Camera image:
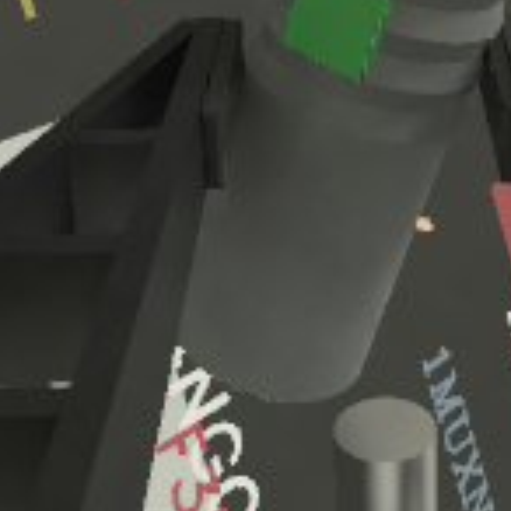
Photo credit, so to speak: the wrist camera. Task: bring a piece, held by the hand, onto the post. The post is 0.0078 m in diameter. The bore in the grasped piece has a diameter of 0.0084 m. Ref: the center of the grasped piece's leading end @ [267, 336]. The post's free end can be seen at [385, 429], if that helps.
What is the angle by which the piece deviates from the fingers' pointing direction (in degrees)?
88

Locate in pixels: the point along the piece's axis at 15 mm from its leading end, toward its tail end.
[324, 171]

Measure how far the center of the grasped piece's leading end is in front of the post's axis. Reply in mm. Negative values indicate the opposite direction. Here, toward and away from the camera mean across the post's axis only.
-3

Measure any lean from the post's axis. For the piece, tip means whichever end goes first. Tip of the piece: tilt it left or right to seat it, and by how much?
Right by 18°

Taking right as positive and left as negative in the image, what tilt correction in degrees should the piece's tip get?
18°

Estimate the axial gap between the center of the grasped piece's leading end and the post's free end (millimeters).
7

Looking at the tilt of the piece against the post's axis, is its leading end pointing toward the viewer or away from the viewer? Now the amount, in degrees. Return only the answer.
3° away

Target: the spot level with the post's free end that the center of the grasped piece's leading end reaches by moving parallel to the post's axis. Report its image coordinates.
[270, 410]

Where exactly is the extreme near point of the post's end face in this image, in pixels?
[388, 462]

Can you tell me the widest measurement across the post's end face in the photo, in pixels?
102

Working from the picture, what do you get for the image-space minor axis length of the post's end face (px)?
65
